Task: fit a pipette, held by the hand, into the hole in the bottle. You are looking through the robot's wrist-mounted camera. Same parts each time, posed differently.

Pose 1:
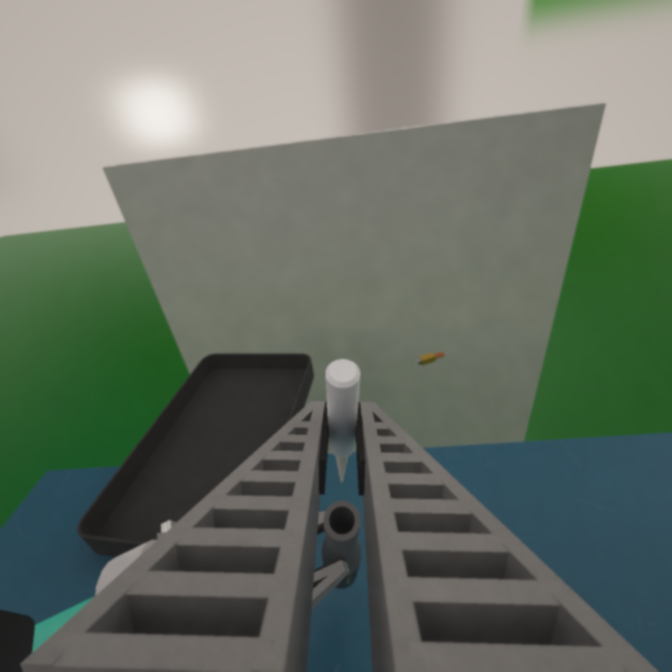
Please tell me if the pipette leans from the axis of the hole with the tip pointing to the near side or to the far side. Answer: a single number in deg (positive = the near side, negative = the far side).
0
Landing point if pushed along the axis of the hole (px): (341, 490)

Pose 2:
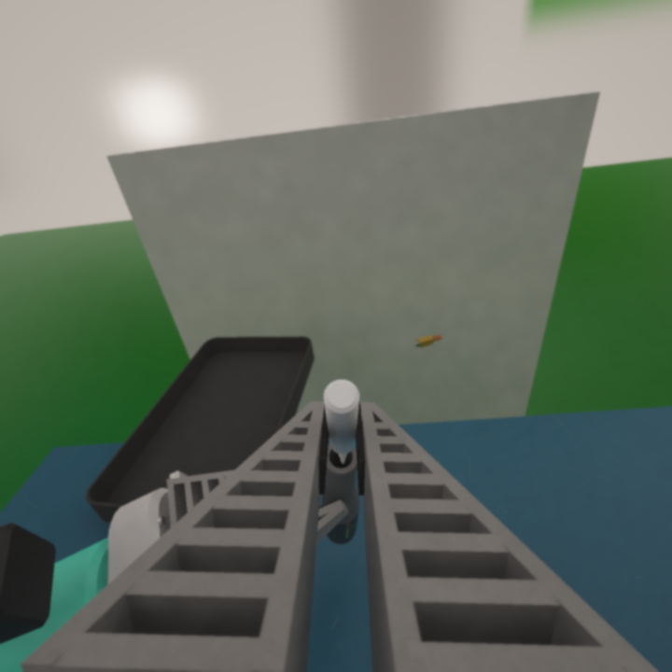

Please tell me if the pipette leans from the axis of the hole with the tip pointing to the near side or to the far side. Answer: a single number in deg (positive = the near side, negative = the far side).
-10
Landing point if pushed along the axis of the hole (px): (342, 466)
